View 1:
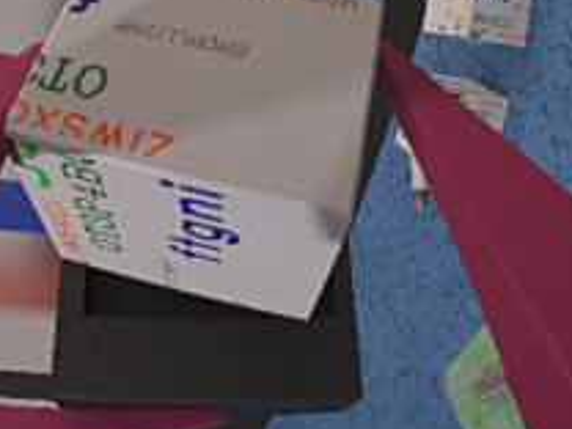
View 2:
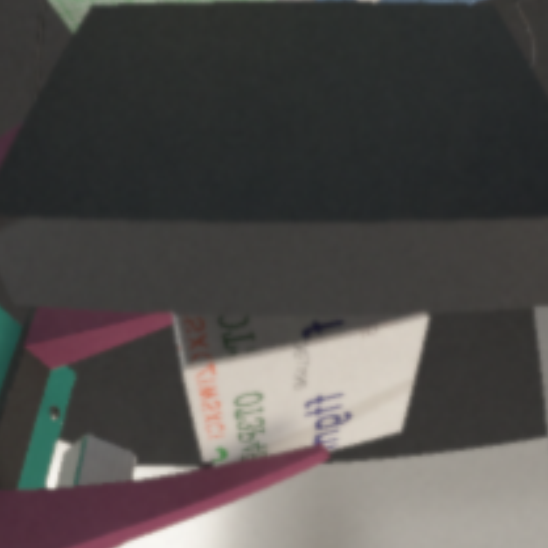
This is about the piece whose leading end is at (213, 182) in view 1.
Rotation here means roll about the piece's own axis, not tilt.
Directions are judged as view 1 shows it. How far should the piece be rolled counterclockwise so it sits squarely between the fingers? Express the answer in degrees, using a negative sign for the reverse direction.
15
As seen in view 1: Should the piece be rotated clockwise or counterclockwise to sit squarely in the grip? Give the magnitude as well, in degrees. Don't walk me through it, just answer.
counterclockwise, 15°
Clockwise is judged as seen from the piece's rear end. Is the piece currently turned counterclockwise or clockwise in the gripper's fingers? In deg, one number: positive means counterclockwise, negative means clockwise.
-15
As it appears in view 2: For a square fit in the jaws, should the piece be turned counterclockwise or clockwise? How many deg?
clockwise, 15°
